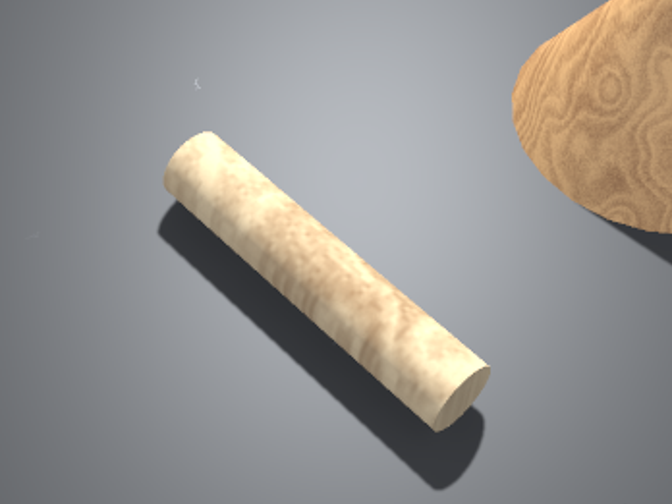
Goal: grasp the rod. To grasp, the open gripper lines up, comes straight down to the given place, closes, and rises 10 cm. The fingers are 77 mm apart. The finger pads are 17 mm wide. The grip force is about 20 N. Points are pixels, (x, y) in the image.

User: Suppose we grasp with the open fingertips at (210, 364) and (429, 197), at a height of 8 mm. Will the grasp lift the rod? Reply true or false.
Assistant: true
